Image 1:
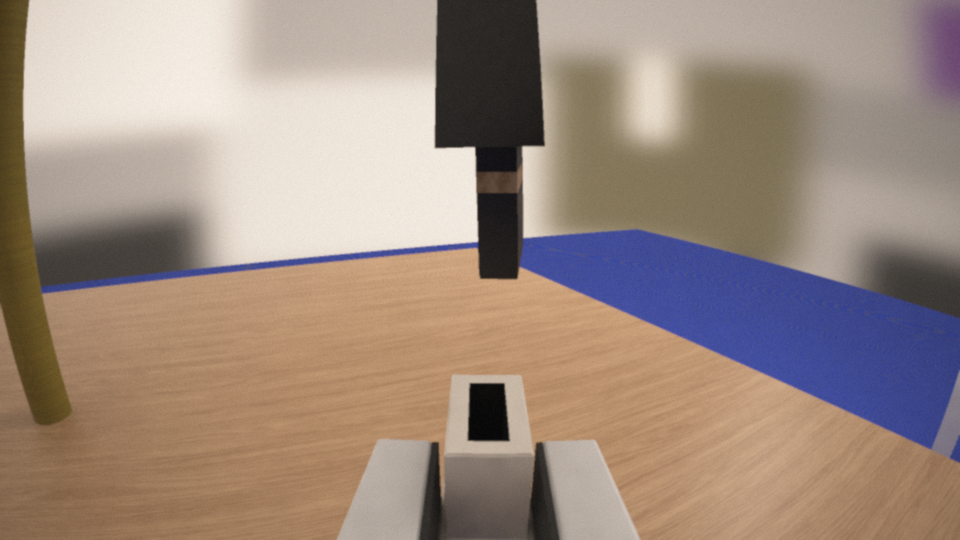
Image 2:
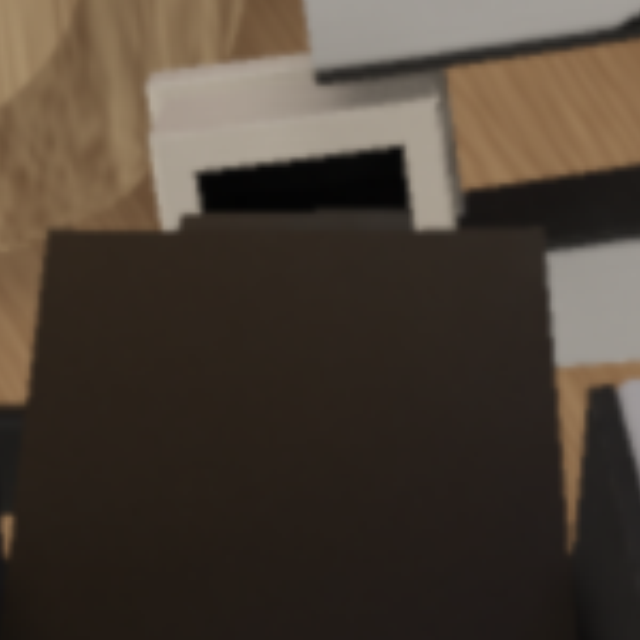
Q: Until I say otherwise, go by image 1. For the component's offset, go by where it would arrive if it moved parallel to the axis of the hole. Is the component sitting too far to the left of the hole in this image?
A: No

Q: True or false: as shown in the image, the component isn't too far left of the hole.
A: True

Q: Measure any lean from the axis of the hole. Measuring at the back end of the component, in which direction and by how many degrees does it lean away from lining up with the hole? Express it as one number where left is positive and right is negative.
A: +2.3°

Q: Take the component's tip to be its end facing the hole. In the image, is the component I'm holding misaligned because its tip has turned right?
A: Yes

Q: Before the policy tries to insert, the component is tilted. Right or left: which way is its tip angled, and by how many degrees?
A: Right, 2.3 degrees
